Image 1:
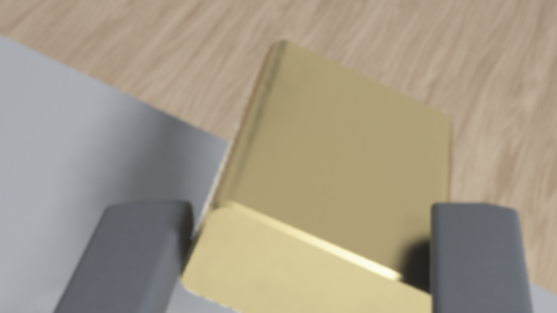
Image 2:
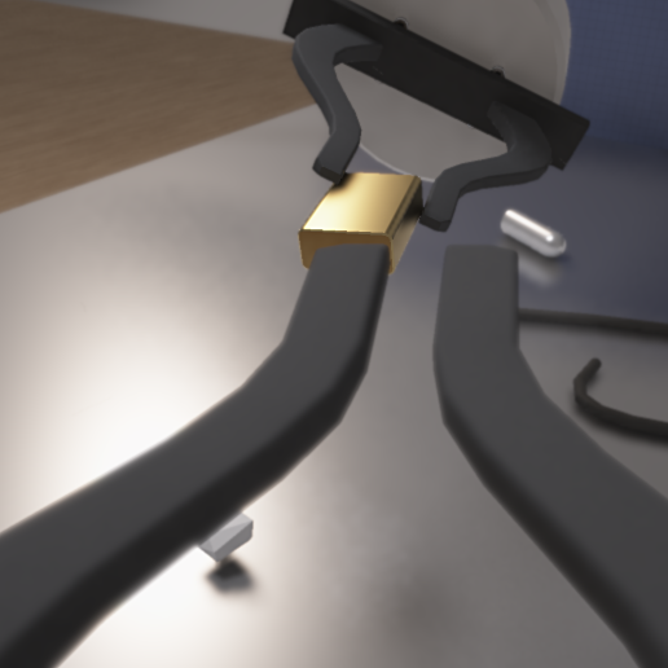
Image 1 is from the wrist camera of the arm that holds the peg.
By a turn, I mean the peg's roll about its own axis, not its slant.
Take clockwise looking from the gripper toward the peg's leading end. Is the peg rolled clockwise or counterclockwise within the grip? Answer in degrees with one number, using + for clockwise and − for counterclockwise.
+26
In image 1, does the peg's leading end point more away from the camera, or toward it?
away
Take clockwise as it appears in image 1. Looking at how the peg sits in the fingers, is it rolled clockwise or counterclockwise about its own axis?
clockwise
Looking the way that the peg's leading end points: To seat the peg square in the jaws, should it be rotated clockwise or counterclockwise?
counterclockwise
